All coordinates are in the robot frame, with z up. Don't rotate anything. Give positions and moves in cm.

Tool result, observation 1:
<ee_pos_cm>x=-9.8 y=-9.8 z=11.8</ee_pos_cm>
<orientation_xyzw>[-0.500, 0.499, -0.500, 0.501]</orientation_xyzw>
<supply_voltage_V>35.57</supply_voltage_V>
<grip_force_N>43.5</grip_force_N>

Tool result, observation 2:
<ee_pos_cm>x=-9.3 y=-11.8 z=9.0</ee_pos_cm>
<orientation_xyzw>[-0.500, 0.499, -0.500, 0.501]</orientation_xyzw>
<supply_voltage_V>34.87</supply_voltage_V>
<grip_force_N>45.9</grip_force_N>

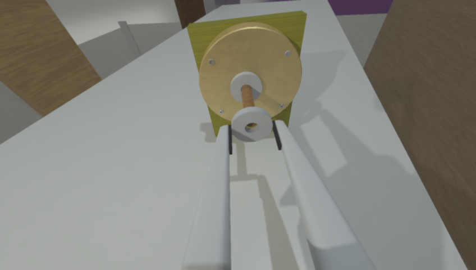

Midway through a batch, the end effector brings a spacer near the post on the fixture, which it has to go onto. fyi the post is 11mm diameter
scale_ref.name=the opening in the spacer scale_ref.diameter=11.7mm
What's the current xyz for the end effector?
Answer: x=-9.3 y=-11.8 z=9.0
